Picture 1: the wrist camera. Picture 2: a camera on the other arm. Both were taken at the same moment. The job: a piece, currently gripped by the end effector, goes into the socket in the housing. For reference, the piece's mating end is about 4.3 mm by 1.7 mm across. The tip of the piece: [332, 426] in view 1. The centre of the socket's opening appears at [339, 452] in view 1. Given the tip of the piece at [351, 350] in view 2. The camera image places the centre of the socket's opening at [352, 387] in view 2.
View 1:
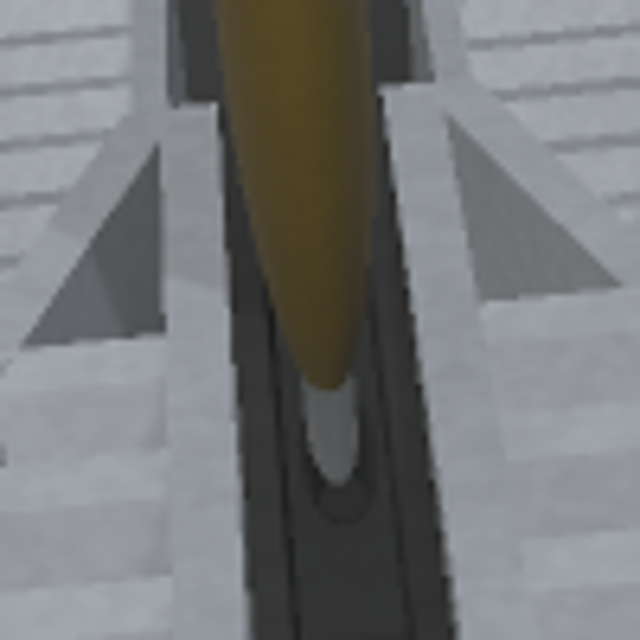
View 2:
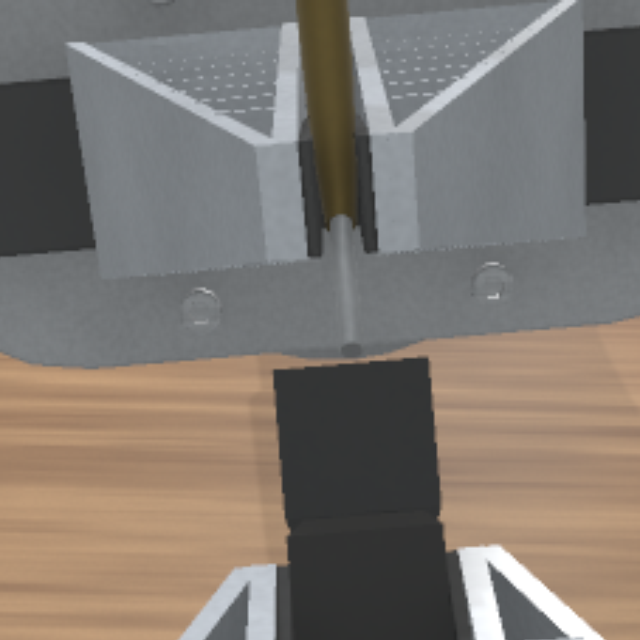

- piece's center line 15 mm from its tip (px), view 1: [314, 250]
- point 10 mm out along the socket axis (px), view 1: [328, 345]
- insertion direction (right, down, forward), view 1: [0.03, 0.36, 0.93]
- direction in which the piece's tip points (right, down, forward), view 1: [0.03, 0.36, 0.93]
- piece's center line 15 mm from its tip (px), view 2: [334, 148]
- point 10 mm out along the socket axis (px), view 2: [341, 252]
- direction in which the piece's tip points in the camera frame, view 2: [0.08, 1.00, -0.04]
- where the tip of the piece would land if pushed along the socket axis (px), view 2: [354, 387]
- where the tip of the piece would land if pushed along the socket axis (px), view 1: [334, 453]
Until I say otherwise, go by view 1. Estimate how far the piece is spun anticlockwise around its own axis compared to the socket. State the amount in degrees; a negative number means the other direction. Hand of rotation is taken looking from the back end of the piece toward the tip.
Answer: 0.0
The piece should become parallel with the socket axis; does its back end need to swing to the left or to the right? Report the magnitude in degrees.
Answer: 0.1 deg left
